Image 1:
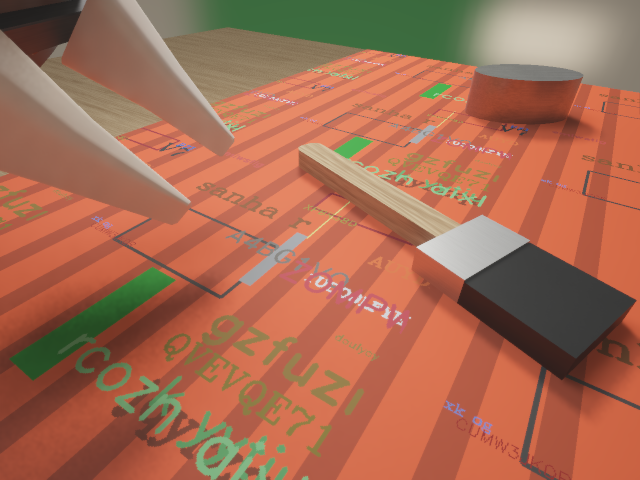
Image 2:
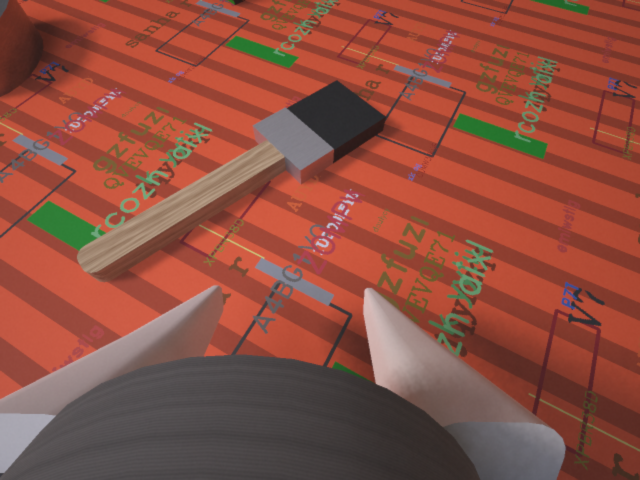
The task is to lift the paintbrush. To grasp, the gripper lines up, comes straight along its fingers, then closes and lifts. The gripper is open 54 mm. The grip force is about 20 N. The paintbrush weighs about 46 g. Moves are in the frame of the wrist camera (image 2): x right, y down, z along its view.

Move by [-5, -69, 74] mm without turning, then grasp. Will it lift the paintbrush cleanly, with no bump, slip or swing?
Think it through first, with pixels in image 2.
Open fingertips: [248, 161] and [339, 163]
Their height above the table: 11 mm
Way in: a finger hits the paintbrush at [244, 173].
Answer: No.

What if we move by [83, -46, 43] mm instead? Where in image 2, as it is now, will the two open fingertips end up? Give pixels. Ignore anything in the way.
[410, 193] and [518, 195]

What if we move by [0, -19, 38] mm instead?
[244, 246] and [354, 248]

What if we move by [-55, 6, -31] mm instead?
[7, 335] and [191, 339]

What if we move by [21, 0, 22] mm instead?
[282, 289] and [404, 292]
